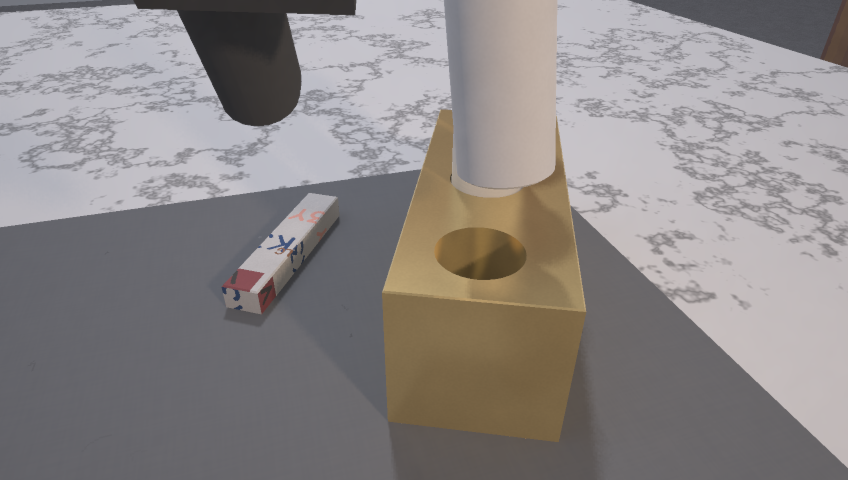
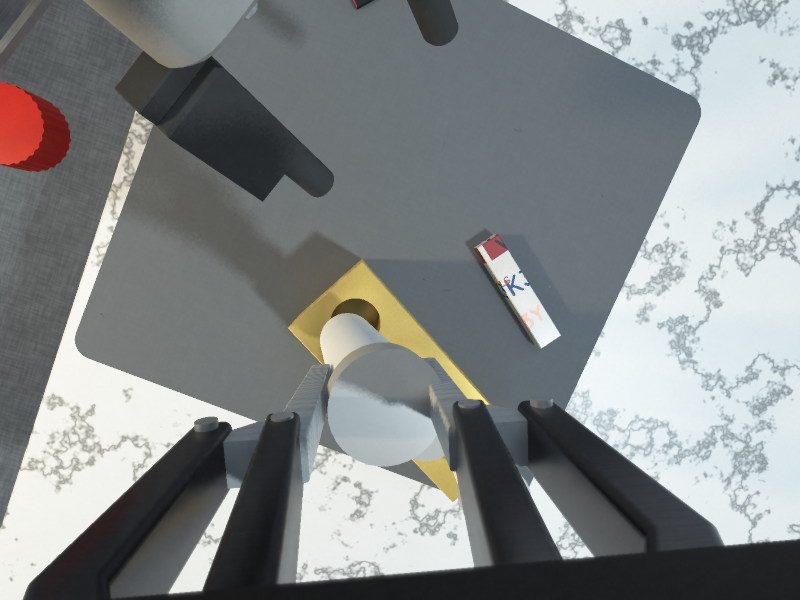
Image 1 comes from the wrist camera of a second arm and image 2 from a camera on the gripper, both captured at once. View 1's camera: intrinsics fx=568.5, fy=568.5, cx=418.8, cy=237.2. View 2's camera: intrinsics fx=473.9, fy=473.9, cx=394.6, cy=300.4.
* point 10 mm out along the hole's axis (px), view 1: (482, 222)
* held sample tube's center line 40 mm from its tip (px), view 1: (500, 11)
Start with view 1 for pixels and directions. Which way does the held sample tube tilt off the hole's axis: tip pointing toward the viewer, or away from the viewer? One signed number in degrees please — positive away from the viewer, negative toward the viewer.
-4
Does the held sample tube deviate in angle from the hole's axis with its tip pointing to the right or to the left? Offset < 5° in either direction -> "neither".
right
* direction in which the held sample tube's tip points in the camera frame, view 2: [-0.20, -0.08, 0.98]
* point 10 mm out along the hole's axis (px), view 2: (355, 326)
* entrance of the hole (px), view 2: (355, 323)
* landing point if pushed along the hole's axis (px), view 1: (497, 253)
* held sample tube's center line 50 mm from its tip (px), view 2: (360, 361)
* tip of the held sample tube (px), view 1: (505, 171)
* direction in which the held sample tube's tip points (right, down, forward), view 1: [0.10, 0.87, 0.48]
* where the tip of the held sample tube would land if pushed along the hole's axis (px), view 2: (348, 329)
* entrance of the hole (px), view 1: (480, 251)
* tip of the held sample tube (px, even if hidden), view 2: (347, 339)
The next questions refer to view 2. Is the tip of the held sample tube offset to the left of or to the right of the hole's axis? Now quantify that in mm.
left, 3.8 mm
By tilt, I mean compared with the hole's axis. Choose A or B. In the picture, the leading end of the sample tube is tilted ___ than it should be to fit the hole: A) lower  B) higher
A
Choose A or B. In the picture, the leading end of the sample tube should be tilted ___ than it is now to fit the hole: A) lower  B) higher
B
